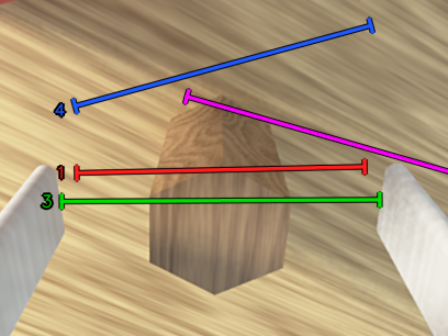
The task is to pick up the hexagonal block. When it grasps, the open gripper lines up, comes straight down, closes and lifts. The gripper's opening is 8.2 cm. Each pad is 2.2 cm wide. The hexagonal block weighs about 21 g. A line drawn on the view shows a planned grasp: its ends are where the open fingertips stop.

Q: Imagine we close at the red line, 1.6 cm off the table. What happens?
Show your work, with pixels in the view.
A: Open fingertips: (76, 172) and (364, 166)
Way in: clear.
The fingers overlap it by 2.5 cm from their tips.
Width at the pads: 3.2 cm
Once gripped, the pads press on it head-on.
Weight: about 21 g
Center of mass: (218, 182), 0.1 cm horizontally from the middle of where it's gripped
The pads can hold that.
Answer: It's held firmly, and lifts cleanly.
